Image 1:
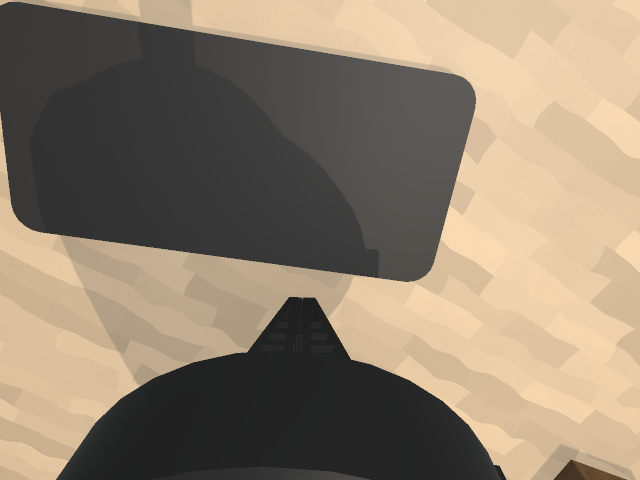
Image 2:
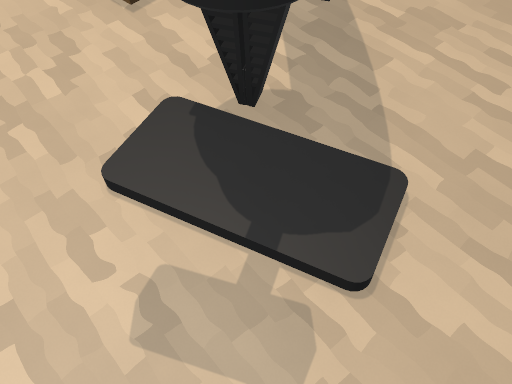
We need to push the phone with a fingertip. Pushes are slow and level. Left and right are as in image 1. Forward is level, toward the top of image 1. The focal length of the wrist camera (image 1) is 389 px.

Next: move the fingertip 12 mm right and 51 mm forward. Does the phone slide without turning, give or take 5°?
No

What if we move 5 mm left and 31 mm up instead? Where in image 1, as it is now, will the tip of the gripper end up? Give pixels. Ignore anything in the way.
(283, 363)

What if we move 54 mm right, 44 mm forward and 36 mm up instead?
(502, 235)
